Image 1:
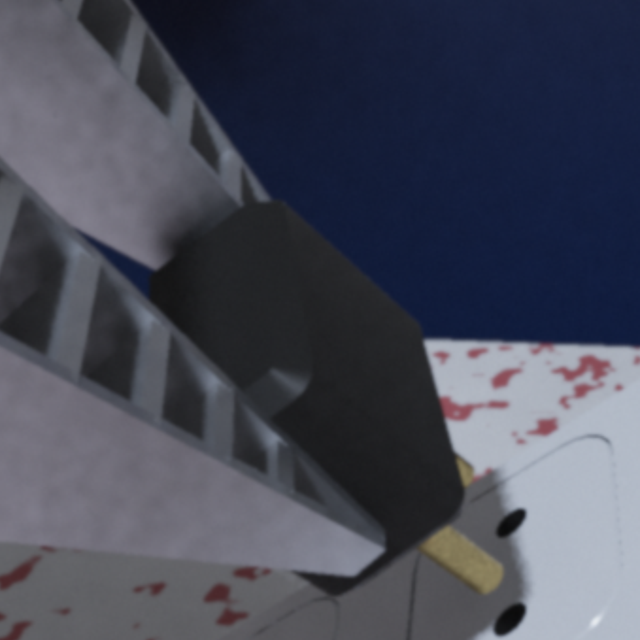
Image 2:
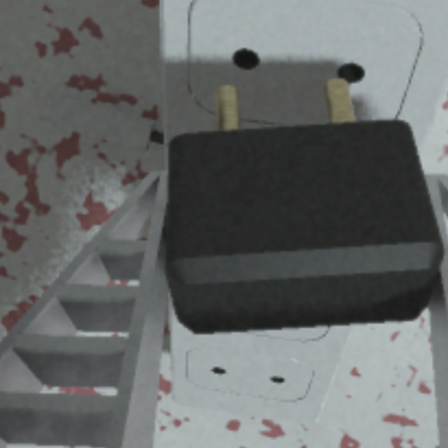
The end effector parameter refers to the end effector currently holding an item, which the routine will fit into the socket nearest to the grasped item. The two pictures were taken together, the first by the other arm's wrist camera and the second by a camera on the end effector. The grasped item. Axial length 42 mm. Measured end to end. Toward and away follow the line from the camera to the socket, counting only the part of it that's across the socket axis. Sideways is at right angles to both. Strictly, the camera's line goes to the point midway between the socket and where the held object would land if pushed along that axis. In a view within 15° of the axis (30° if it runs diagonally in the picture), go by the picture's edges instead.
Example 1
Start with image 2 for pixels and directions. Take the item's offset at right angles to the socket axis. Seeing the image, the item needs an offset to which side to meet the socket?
The right

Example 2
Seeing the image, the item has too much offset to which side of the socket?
The left

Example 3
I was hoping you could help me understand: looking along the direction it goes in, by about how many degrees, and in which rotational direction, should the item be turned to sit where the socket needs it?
6.6° clockwise

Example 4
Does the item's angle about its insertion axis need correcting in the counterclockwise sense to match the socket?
No.

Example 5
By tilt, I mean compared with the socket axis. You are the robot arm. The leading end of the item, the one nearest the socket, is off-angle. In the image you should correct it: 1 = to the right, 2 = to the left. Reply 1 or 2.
1

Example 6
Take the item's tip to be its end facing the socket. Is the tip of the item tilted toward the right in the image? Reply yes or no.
no
